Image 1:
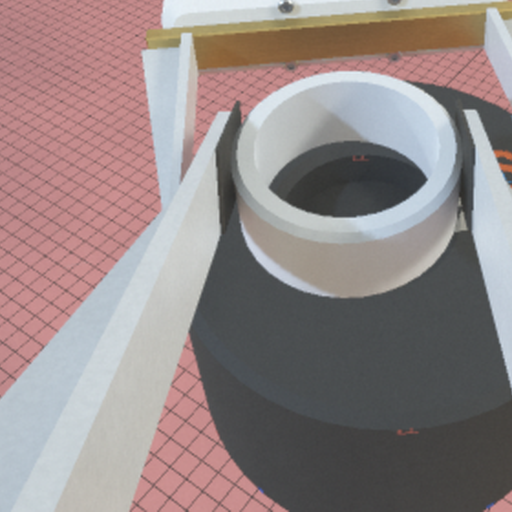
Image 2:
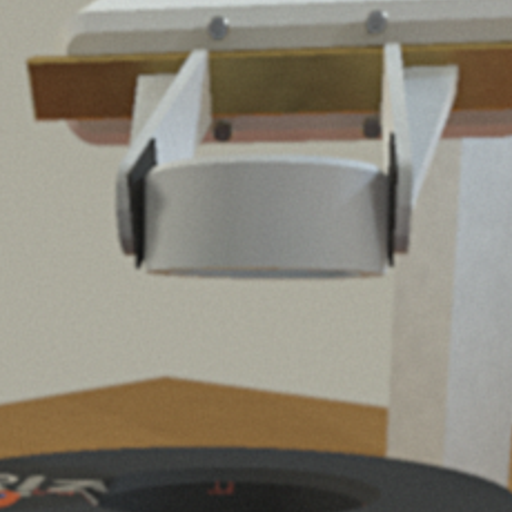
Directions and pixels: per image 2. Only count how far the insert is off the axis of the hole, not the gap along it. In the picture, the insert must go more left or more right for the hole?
More left
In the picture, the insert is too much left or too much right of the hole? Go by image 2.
Too much right
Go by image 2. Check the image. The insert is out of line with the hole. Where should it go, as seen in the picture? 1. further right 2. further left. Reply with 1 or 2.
2
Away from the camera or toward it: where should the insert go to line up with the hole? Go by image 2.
Toward it
